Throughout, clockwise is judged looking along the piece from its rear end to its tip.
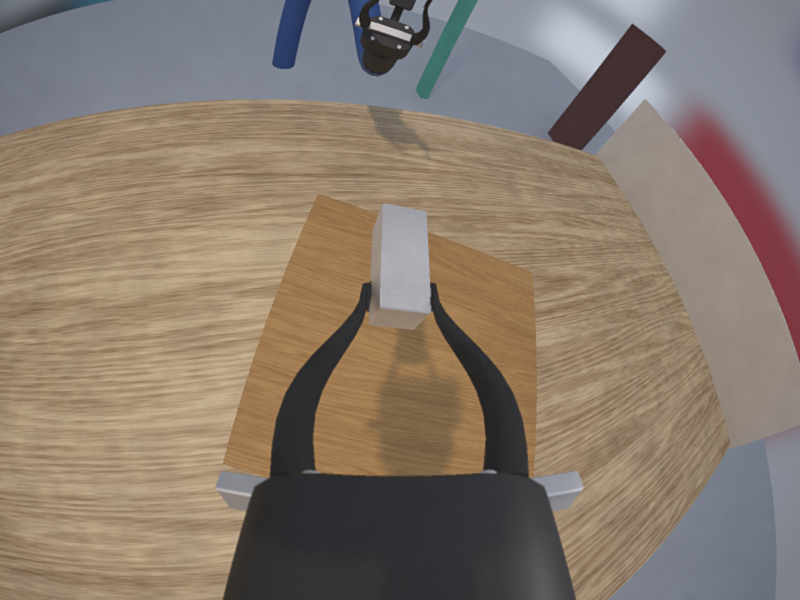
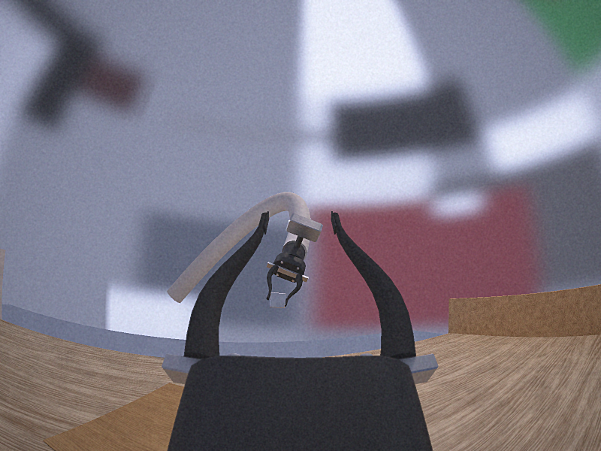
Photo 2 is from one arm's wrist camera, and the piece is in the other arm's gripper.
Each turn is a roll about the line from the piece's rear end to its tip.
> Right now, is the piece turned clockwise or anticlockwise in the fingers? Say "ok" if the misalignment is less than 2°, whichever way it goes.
clockwise
